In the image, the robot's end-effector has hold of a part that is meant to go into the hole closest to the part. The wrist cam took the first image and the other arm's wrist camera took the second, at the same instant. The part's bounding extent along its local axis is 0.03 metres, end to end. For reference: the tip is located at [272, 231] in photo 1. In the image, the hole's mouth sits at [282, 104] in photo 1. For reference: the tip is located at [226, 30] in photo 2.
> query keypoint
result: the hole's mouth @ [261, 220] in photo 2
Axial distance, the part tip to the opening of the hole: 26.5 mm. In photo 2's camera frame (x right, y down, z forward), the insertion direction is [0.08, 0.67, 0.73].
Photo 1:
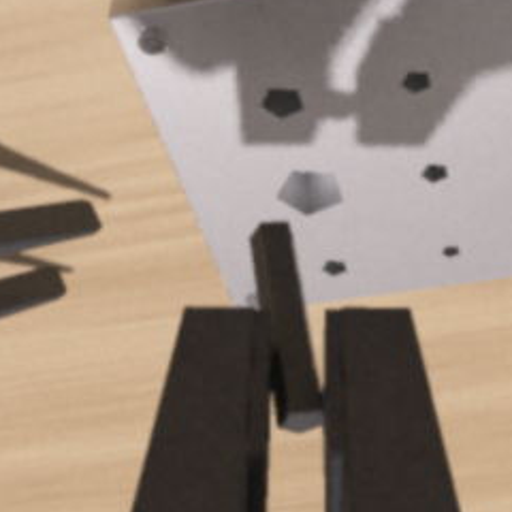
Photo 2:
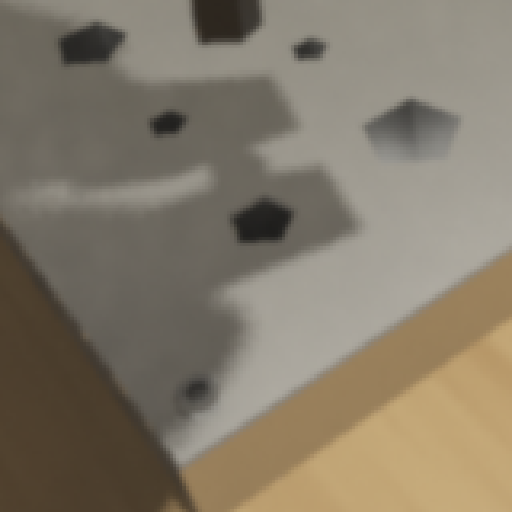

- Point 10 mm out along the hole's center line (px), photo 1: [281, 147]
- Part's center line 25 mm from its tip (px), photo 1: [297, 388]
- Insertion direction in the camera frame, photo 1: [0.00, -0.68, 0.74]
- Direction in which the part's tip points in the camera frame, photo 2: [0.04, 0.80, 0.59]
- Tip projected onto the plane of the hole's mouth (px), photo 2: [274, 222]
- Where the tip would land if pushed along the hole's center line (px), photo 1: [275, 109]
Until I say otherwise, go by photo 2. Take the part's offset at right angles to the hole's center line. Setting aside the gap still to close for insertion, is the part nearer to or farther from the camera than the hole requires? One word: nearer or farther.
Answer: nearer
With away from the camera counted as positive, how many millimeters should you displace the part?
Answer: 0.8 mm
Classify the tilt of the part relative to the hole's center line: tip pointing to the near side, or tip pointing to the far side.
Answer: Near side
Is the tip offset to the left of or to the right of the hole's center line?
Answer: Right
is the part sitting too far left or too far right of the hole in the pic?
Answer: too far right
